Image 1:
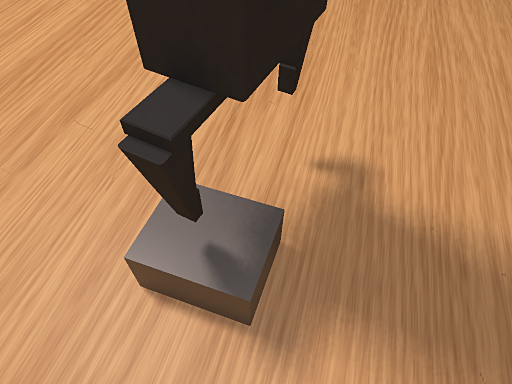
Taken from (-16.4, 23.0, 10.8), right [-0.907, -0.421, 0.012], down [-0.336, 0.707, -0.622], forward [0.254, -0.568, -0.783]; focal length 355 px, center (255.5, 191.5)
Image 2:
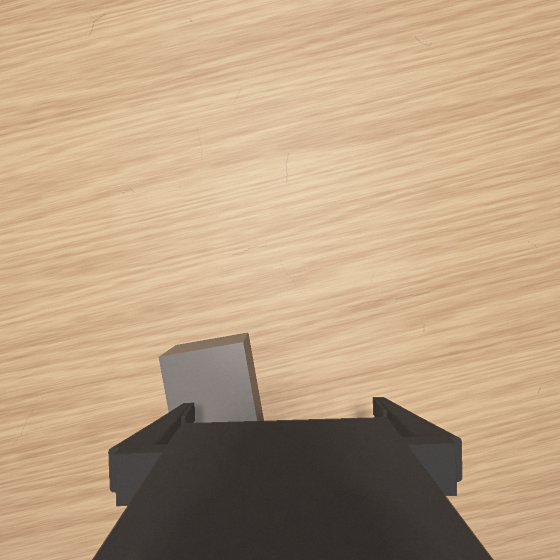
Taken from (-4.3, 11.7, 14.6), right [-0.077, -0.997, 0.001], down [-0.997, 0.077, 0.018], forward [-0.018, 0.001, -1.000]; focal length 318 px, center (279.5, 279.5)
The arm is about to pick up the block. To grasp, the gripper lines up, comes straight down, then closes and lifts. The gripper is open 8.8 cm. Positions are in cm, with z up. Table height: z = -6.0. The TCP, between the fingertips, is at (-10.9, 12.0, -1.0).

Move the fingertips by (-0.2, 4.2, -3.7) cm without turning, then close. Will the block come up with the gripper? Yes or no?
Yes
